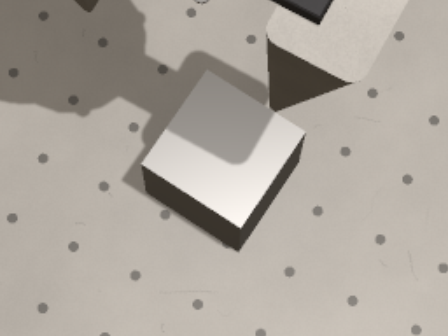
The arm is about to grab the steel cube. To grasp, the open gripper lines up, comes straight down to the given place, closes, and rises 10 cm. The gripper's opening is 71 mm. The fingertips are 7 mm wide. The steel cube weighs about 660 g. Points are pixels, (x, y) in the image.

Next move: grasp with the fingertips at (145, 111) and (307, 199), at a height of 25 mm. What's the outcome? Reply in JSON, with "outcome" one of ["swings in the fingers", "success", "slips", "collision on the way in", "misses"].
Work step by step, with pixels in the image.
Way in: clear.
The fingers overlap it by 19 mm from their tips.
Width at the pads: 44 mm
Once gripped, the pads press on it head-on.
Weight: about 660 g
Center of mass: (223, 163), 3 mm horizontally from the middle of where it's gripped
The pads can hold that.
Answer: {"outcome": "success"}
